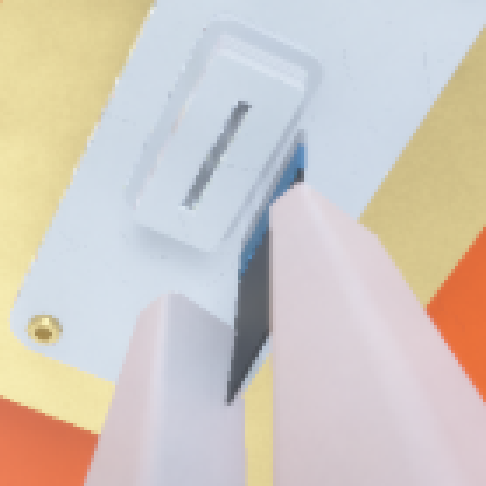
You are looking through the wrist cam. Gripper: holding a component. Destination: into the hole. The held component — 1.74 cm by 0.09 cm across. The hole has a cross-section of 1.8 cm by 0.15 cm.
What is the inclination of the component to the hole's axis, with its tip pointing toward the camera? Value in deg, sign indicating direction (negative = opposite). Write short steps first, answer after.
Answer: Tip at x=273, y=186
30 mm back along its center line: x=263, y=320
If it were straight, that would be at x=249, y=347
The difference has a component of 27.5 px toward the camera
At about 6.92 px/mm, that's 27.5 / 6.92 = 4.0 mm
Its tail end leans asin(4.0 / 30) = 8° that way, so its tip points away from the camera
Answer: -8
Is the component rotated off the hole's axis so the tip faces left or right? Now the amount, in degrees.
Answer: 2° left
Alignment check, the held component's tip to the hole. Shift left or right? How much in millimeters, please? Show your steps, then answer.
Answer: Tip at x=273, y=186, hole at x=214, y=158
Gap along the axis ≈ 1.6 mm
Pushed straight in, it lands at x=274, y=179
Its miss has a component of 62.6 px right
Scale that way ≈ 7.98 px/mm
Offset = 62.6 / 7.98 = 7.8 mm
Answer: 7.8 mm left
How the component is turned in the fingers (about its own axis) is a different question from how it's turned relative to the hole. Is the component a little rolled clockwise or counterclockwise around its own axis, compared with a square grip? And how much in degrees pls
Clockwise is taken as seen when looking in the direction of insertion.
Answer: 20° counterclockwise
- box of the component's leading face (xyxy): [241, 128, 306, 242]
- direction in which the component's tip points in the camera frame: [0.06, -0.52, 0.85]
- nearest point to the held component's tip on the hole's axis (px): x=213, y=165
